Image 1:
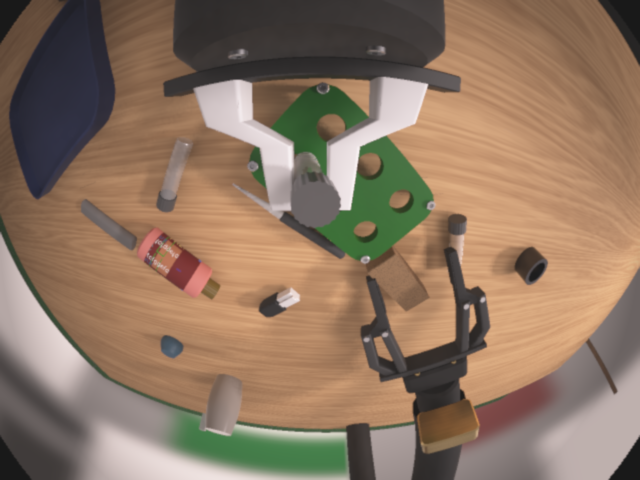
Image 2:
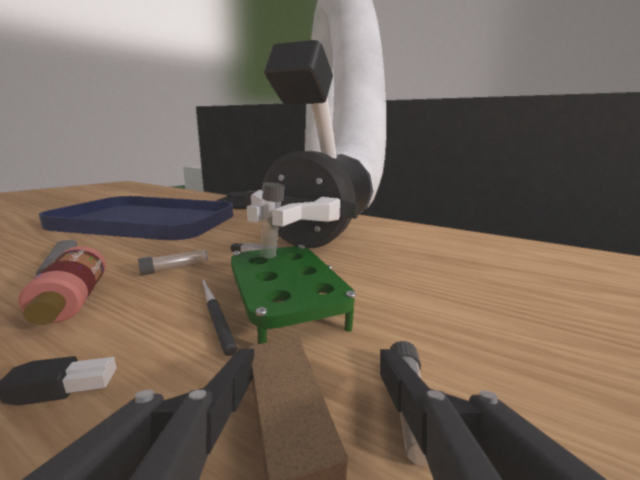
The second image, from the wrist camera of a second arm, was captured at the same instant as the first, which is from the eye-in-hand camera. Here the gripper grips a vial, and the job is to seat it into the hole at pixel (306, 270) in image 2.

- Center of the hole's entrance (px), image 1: (370, 166)
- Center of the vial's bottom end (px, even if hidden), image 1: (305, 163)
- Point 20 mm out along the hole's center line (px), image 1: (379, 178)
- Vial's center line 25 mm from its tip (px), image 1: (308, 177)
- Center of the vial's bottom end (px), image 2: (267, 255)
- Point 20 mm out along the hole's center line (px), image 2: (306, 243)
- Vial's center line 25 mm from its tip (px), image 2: (270, 222)
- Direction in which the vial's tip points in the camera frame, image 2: [-0.14, 0.92, 0.36]
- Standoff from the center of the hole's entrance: 4.4 mm
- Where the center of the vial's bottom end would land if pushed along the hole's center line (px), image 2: (267, 260)
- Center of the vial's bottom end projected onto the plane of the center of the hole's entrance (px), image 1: (305, 161)

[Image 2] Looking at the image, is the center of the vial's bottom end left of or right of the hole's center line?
Left

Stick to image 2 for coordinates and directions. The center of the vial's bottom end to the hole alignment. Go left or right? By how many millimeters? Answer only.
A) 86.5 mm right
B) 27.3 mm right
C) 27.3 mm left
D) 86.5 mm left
B

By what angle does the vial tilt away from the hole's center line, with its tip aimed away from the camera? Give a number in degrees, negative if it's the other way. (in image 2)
3.2

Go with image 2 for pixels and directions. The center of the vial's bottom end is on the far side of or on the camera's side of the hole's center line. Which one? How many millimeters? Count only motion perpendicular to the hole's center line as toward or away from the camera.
18.5 mm to the far side
